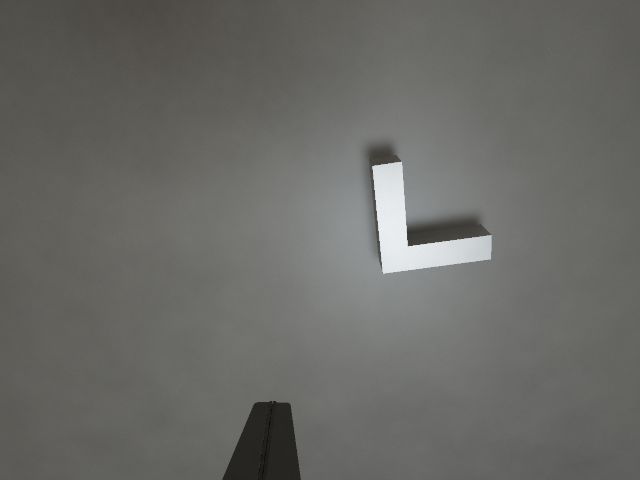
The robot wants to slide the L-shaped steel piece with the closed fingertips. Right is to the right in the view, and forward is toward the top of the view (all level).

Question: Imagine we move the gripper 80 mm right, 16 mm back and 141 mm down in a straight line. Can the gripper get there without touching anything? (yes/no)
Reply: no
